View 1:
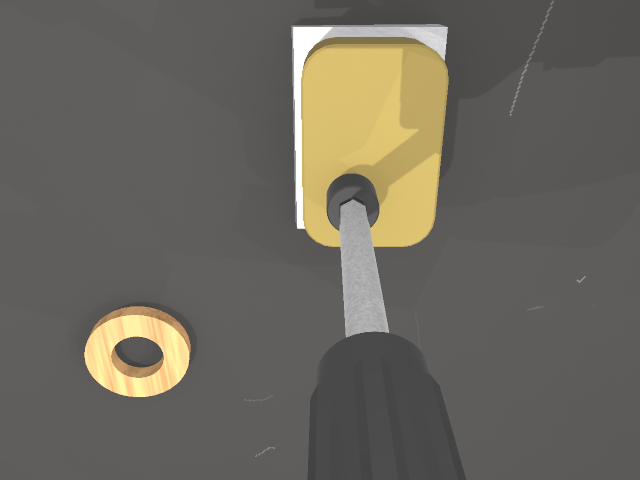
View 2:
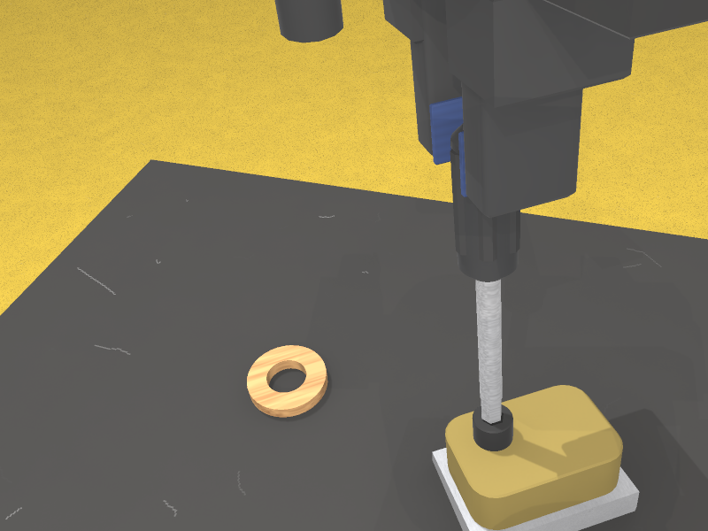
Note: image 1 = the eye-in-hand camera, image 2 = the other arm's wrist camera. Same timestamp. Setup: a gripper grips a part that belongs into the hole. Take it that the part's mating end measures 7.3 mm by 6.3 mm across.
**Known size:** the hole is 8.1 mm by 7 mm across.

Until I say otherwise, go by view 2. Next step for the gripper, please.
It's lined up and straight, so push it straight in.
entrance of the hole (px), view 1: (353, 210)
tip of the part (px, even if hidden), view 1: (352, 212)
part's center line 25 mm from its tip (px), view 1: (358, 256)
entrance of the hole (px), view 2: (492, 416)
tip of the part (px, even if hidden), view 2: (491, 416)
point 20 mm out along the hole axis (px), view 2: (491, 375)
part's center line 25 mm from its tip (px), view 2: (490, 363)
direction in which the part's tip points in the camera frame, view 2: [0.13, 0.81, 0.57]
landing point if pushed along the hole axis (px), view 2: (491, 416)
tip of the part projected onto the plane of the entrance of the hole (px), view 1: (352, 211)
